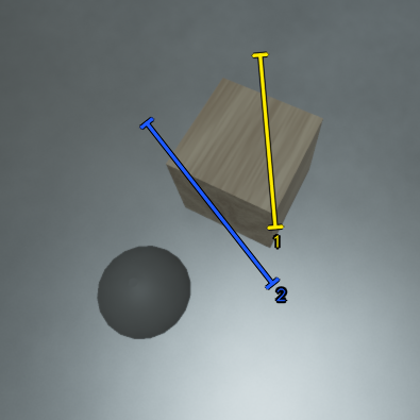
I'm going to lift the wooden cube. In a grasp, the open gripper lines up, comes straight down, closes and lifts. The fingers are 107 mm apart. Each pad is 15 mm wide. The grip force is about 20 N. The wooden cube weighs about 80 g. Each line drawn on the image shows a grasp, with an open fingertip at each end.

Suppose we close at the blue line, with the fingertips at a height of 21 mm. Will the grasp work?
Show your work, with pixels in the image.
Open fingertips: (146, 123) and (272, 283)
Way in: clear.
The fingers overlap it by 30 mm from their tips.
Width at the pads: 55 mm
Once gripped, the pads press on it about 10° from head-on.
Weight: about 80 g
Center of mass: (247, 167), 25 mm horizontally from the middle of where it's gripped
The pads can hold that.
Answer: Yes
